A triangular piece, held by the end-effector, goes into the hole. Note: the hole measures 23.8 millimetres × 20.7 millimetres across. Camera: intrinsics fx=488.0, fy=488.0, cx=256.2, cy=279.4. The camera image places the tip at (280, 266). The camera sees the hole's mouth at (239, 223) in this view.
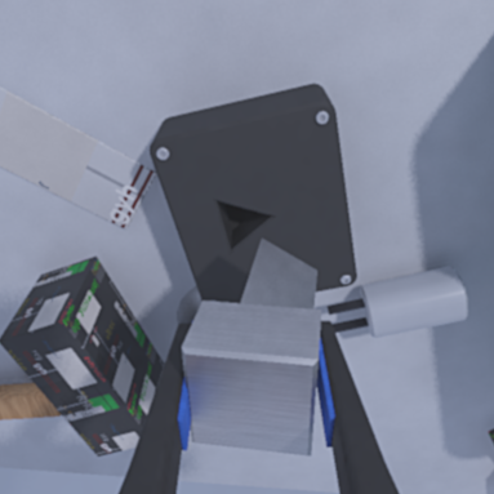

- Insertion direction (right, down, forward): [-0.01, -0.55, 0.83]
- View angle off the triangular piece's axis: 29°
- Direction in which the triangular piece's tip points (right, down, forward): [0.15, -0.50, 0.85]
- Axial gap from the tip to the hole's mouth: 34.0 mm
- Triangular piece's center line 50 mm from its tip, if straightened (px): (290, 363)
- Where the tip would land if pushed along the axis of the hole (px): (276, 223)
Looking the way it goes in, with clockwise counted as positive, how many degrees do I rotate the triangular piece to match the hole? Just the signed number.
-12
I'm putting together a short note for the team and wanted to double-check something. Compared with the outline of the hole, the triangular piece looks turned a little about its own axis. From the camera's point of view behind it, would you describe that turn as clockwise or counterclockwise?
Clockwise
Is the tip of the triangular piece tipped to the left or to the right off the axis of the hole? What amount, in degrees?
Right, 9°
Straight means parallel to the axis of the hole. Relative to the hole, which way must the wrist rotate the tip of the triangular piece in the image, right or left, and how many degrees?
Left, 9 degrees
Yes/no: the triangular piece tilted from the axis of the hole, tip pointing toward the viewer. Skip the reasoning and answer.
No
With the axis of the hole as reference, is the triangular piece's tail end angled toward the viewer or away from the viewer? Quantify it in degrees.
Toward, 4°
